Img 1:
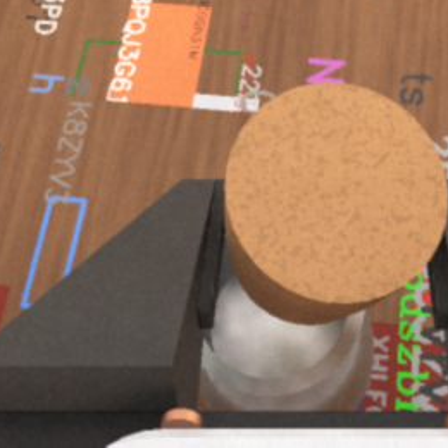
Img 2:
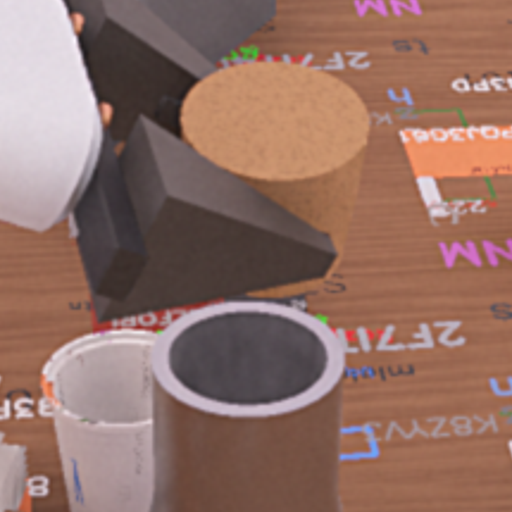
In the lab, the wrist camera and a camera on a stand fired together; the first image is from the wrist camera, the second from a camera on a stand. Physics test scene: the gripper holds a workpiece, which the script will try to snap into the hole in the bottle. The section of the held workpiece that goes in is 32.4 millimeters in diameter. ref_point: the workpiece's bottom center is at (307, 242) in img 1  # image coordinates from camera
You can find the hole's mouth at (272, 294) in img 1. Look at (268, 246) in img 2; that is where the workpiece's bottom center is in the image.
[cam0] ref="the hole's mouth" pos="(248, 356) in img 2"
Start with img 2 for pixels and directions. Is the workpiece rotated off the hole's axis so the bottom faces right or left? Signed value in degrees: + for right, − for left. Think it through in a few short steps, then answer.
Bottom at (268, 246)
30 mm back along its center line: (275, 125)
If it were straight, that would be at (270, 111)
The difference has a component of 4.9 px right
At about 5.44 px/mm, that's 4.9 / 5.44 = 0.9 mm
Its rear end leans asin(0.9 / 30) = 2° that way, so its bottom points left
So: -2
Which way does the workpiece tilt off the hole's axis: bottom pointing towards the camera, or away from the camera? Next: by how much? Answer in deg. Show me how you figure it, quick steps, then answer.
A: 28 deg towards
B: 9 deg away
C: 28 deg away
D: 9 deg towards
Bottom at (268, 246)
30 mm back along its center line: (275, 125)
If it were straight, that would be at (270, 111)
The difference has a component of 12.9 px towards the camera
At about 2.69 px/mm, that's 12.9 / 2.69 = 4.8 mm
Its rear end leans asin(4.8 / 30) = 9° that way, so its bottom points away from the camera
So: B
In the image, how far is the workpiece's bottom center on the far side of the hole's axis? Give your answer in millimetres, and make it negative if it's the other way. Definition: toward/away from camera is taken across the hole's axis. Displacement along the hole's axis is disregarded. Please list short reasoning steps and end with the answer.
Img 2: bottom at (268, 246), hole at (248, 356)
Img 1: bottom at (307, 242), hole at (272, 294)
Let g be the gap along the axis, d the offset away from img 2's camera, and s the offset to the right in img 2
s ≈ 3.6 mm
In img 2 it looks 21.3 mm out along the axis: 0.81 g + 0.59 d = 21.3
In img 1 it looks 8.2 mm across the axis (right is positive): -0.89 d + 0.45 s = 8.2
Solving: g = 31.7 mm, d = -7.4 mm
So: -7.4
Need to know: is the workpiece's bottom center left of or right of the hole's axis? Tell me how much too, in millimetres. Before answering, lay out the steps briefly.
Bottom at (268, 246), hole at (248, 356)
Gap along the axis ≈ 31.9 mm
Pushed straight in, it lands at (265, 378)
Its miss has a component of 17.9 px right
Scale that way ≈ 4.93 px/mm
Offset = 17.9 / 4.93 = 3.6 mm
So: right, 3.6 mm
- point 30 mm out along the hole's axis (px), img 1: (264, 256)
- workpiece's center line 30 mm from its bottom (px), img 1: (336, 189)
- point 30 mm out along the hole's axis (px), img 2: (249, 233)
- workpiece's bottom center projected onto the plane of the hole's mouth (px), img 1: (310, 284)
